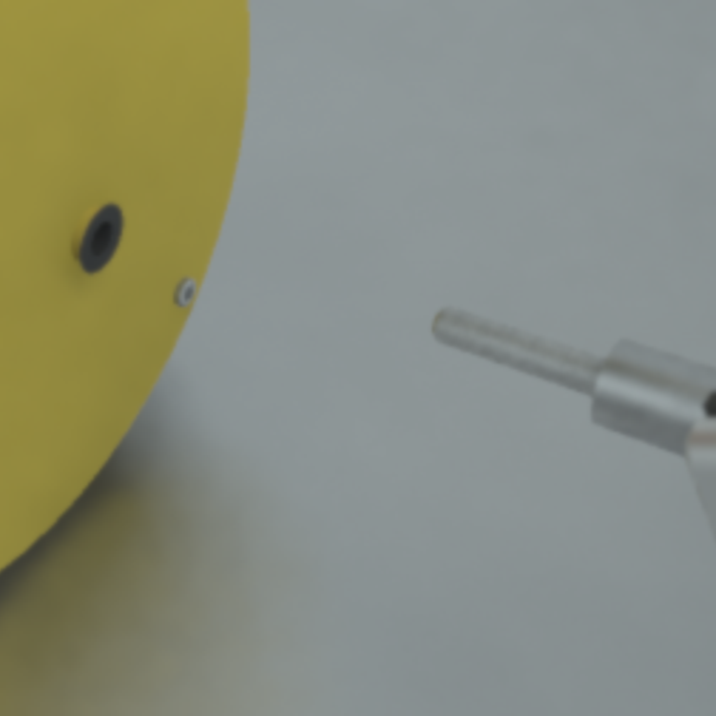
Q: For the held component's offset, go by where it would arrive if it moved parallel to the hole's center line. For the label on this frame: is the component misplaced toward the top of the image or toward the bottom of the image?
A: Top
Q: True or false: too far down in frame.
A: False
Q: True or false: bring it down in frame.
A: True
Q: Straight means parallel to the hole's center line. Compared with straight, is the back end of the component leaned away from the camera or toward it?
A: Toward the camera
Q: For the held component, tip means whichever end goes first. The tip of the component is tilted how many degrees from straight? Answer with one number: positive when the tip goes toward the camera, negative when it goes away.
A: -6°
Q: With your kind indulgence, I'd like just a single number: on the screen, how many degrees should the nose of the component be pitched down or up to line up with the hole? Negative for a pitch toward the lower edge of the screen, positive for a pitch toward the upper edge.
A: +2°
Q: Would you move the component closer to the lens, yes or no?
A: No
